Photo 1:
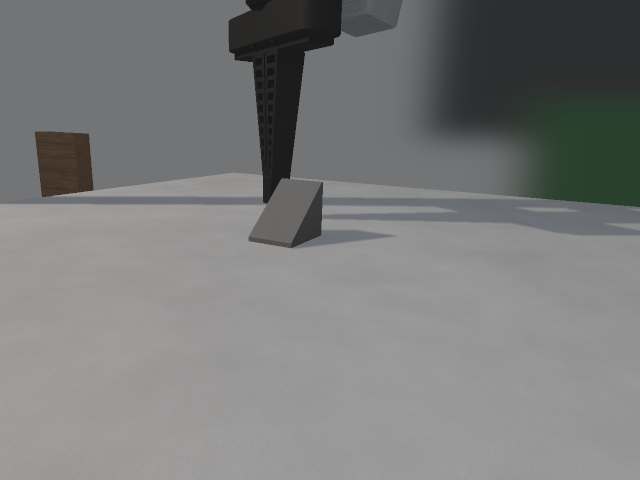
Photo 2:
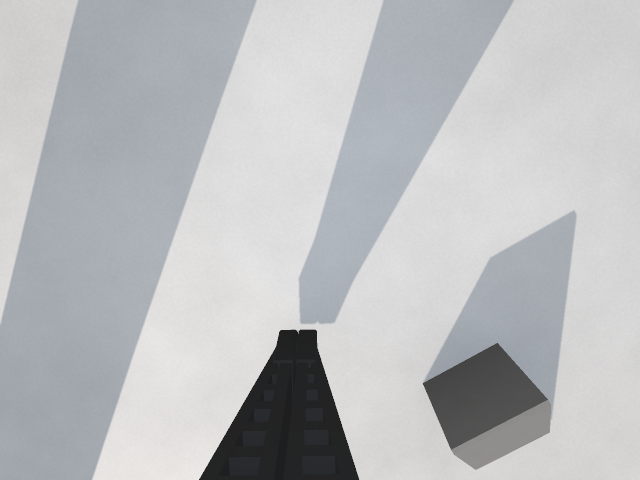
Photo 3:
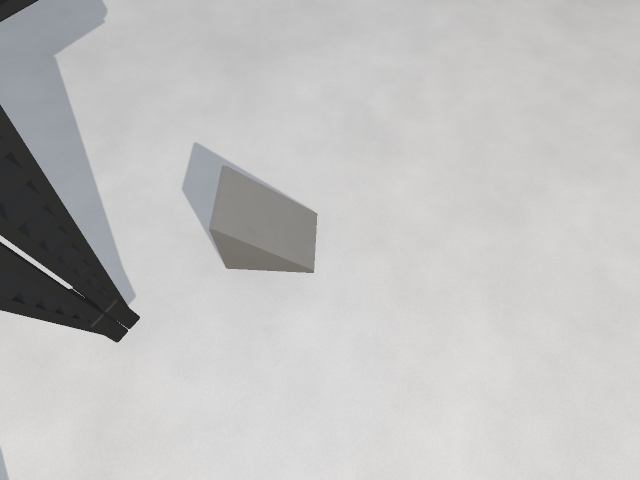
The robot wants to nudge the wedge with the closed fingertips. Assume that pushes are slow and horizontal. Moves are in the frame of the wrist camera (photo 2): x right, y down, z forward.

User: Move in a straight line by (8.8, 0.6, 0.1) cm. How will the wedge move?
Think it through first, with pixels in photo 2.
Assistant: The push goes from (298, 353) to (552, 369).
In photo 2, it goes mostly right.
The center of mass is at (490, 414).
The push's line passes above the center of mass.
Pushing right, above the center of mass, turns it clockwise.
Answer: It slides, and turns clockwise by about 30° (seen from above).

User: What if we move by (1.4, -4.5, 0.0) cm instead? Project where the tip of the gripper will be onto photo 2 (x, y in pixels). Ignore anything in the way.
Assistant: (340, 221)
